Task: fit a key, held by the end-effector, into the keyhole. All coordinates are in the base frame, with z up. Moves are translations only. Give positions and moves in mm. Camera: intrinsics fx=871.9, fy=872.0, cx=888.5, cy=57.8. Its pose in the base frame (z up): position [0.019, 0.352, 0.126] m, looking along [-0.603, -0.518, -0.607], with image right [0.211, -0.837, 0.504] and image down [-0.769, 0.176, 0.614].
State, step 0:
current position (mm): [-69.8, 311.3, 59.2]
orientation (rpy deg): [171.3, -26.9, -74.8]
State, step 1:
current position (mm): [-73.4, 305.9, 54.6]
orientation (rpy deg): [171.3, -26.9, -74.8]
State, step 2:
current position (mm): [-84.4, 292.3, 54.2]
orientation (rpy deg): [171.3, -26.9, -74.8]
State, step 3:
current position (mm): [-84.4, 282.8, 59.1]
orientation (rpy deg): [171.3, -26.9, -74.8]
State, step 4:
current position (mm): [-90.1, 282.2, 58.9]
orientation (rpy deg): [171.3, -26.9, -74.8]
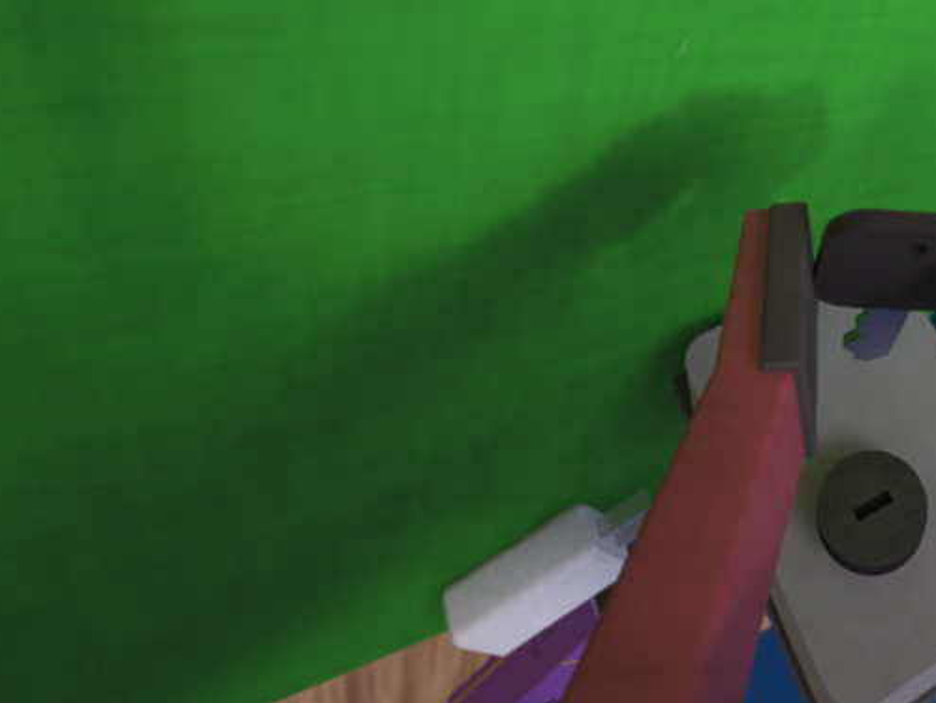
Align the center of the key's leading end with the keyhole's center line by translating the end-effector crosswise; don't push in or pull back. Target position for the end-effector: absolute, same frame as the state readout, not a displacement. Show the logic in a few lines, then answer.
Now at [-90.1, 282.2, 58.9]
Move by [0.3, -1.7, 8.1]
x: -90.1 + 0.3 = -89.8
y: 282.2 - 1.7 = 280.5
z: 58.9 + 8.1 = 67.0
So: [-89.8, 280.5, 67.0]
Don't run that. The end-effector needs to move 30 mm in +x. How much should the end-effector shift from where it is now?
[30.0, 0.0, 0.0]
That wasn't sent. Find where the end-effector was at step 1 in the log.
[-73.4, 305.9, 54.6]
